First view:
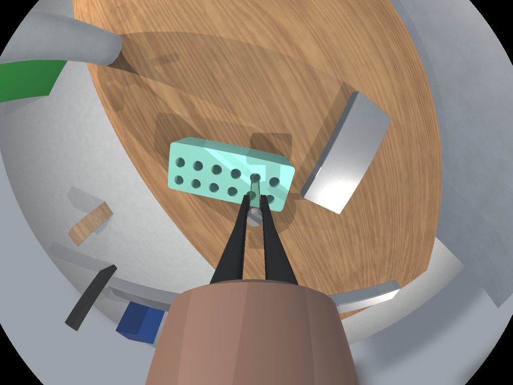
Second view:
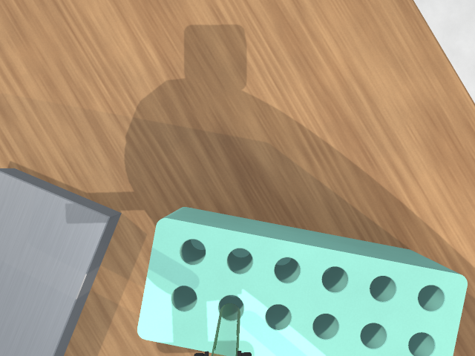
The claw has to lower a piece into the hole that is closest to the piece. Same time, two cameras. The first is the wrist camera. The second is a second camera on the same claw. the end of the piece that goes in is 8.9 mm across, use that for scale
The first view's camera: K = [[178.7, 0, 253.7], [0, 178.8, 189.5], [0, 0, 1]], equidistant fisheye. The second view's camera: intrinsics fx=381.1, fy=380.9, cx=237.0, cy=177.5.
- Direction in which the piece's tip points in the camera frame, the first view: [0.01, -0.39, 0.92]
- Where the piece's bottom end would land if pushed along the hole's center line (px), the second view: x=231, y=305
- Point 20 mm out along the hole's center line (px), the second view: x=228, y=326
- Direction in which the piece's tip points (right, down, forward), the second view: [0.03, -0.02, 1.00]
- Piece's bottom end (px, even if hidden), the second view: x=230, y=312
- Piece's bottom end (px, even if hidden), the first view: x=255, y=182
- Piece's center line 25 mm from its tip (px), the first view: x=255, y=191
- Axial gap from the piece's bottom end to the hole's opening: 9.1 mm
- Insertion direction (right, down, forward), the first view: [0.01, -0.39, 0.92]
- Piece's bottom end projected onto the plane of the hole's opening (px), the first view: x=255, y=179
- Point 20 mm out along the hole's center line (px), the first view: x=255, y=184
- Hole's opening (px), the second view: x=231, y=308

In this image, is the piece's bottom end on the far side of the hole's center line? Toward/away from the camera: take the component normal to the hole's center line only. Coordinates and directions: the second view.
No

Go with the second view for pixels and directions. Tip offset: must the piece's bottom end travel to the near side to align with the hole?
No
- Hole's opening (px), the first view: x=255, y=178
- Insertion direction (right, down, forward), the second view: [0.03, -0.02, 1.00]
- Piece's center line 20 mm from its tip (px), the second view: x=227, y=332
